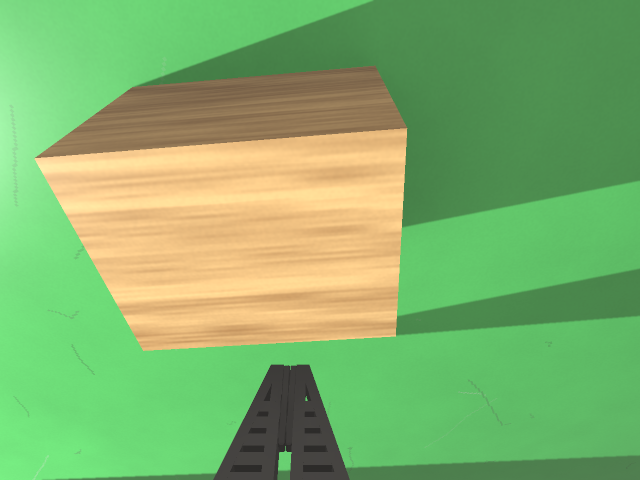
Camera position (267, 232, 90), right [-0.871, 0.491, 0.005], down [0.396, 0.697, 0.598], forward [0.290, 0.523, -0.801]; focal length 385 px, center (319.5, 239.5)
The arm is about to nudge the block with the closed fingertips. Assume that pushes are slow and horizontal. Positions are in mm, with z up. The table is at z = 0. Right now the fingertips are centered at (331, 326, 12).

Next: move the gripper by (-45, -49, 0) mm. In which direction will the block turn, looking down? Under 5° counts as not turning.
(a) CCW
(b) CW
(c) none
a

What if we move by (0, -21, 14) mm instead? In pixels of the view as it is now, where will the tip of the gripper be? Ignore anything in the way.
(248, 375)

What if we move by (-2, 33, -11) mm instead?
(339, 388)

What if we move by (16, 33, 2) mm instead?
(300, 430)

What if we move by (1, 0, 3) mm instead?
(287, 377)
